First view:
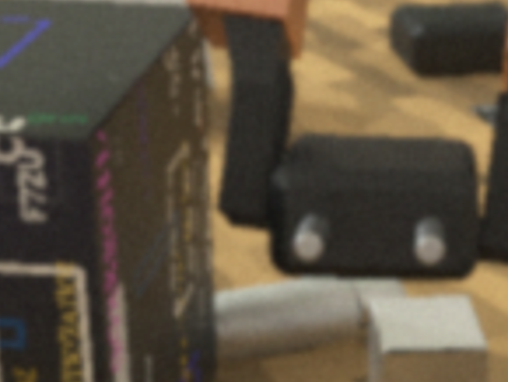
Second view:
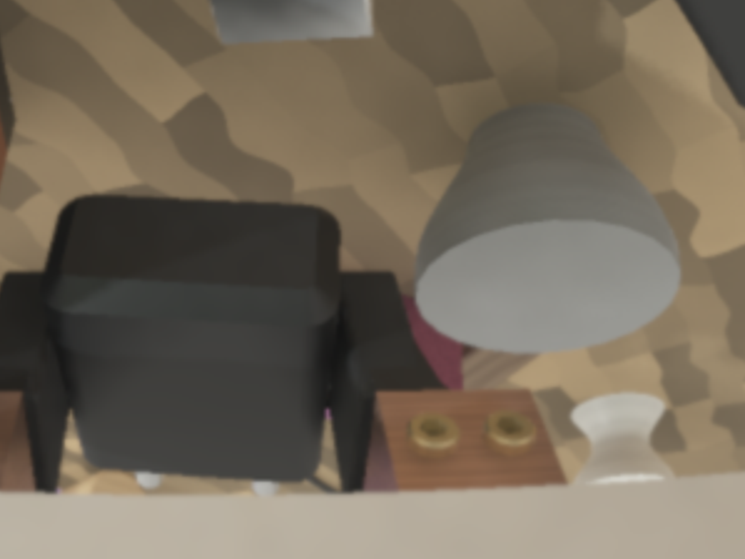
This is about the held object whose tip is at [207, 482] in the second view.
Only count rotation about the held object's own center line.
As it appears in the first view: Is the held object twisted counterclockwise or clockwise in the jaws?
Counterclockwise
